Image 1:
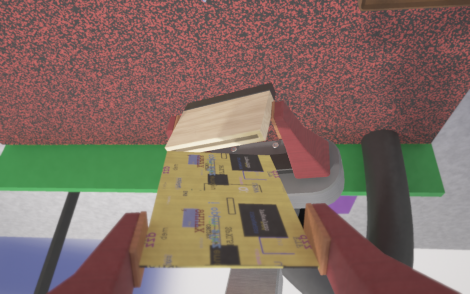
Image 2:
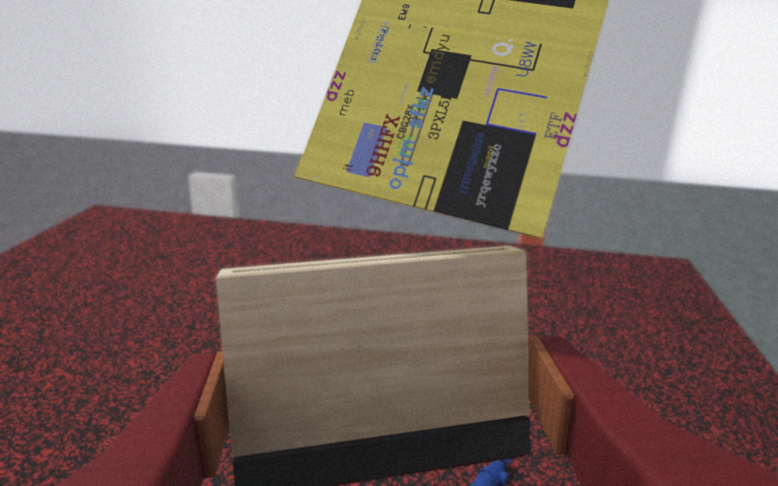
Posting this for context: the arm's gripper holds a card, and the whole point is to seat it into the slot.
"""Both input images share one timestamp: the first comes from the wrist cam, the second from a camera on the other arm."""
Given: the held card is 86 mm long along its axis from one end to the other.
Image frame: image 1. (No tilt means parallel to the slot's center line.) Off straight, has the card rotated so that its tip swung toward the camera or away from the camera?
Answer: Away from the camera

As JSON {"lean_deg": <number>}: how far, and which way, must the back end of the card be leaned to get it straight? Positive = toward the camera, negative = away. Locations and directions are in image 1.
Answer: {"lean_deg": -27}

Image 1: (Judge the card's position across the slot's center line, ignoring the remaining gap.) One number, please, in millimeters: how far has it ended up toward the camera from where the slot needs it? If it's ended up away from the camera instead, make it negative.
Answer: +6.2 mm

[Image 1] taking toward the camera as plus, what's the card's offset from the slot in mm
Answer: +6.2 mm

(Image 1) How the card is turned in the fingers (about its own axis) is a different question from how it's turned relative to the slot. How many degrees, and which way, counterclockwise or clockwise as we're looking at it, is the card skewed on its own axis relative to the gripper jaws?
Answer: 5 degrees clockwise

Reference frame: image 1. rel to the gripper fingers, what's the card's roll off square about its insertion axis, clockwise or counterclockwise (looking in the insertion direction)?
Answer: clockwise

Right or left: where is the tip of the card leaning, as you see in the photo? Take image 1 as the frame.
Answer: left

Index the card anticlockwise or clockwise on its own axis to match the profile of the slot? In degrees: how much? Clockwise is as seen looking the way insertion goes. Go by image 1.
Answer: 28° anticlockwise

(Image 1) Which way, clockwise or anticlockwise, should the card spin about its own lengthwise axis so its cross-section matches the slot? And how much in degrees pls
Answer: 28° anticlockwise

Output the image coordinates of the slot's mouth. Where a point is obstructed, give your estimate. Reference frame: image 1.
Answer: (212, 144)

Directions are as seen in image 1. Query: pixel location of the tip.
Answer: (219, 153)

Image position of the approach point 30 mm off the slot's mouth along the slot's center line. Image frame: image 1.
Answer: (197, 185)

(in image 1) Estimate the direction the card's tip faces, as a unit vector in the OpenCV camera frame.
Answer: [-0.10, -0.36, 0.93]

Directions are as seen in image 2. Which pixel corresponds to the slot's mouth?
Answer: (375, 259)

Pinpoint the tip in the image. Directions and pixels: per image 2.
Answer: (410, 206)

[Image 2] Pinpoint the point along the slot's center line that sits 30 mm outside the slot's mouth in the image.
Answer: (367, 107)

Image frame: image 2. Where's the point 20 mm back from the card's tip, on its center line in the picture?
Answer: (439, 119)

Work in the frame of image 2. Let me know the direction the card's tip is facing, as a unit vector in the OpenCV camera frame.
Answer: [-0.31, 0.93, -0.20]

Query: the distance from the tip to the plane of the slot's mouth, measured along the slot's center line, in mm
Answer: 10.2

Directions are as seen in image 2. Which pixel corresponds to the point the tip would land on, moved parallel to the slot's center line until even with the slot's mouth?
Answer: (412, 255)

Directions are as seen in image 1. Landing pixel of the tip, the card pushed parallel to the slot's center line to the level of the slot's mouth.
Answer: (223, 140)

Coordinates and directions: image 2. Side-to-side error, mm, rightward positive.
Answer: 7.6 mm
